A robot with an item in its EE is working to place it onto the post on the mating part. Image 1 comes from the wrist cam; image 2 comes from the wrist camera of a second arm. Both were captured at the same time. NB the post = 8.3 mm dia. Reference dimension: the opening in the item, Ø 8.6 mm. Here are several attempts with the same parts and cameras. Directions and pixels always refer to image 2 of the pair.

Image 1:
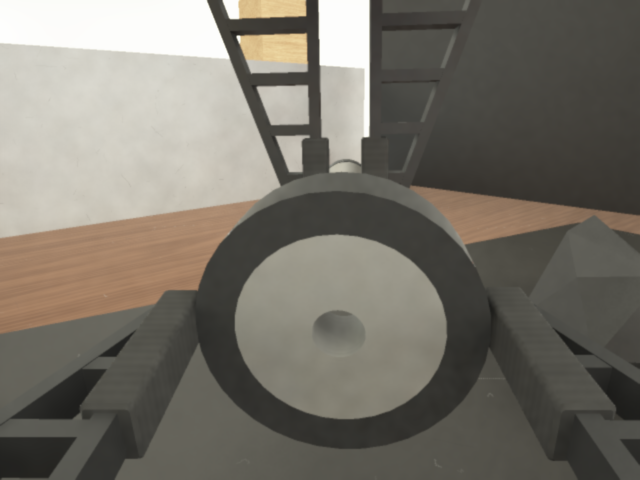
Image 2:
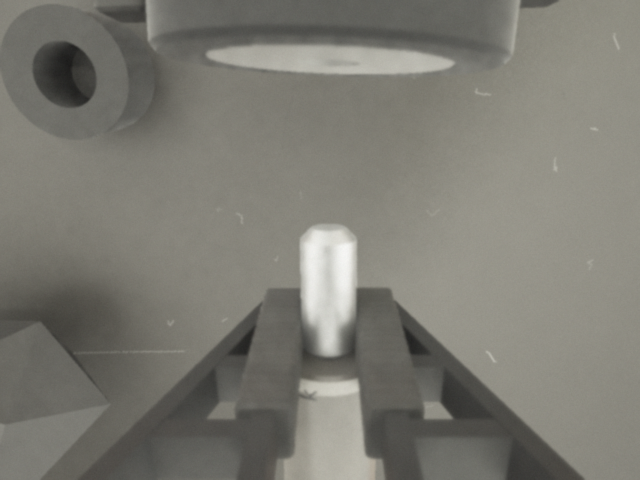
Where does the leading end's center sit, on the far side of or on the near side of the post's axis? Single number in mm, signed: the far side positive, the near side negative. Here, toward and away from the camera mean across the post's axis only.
2.1
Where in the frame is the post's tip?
[328, 227]
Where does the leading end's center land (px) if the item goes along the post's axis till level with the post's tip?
[330, 224]

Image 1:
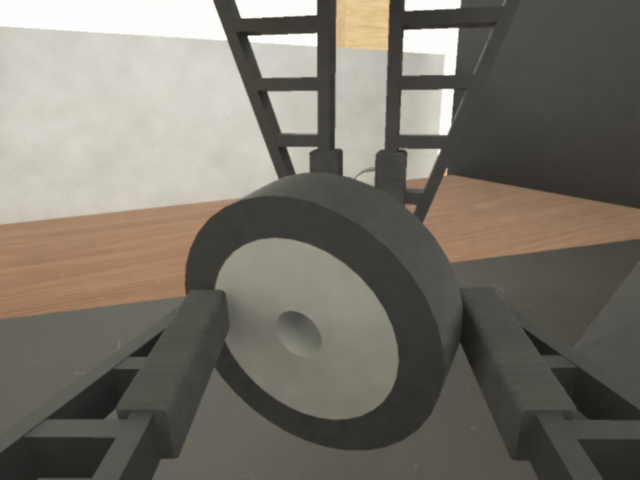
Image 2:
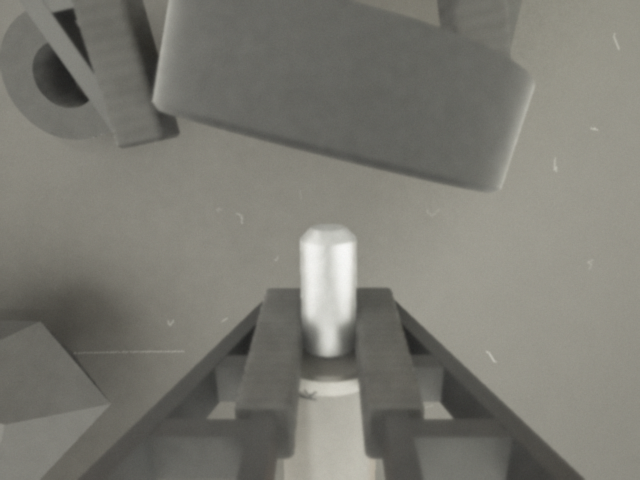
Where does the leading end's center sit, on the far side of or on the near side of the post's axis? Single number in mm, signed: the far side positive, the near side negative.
0.0
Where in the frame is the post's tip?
[328, 227]
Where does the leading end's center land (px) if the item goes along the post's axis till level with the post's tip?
[328, 227]
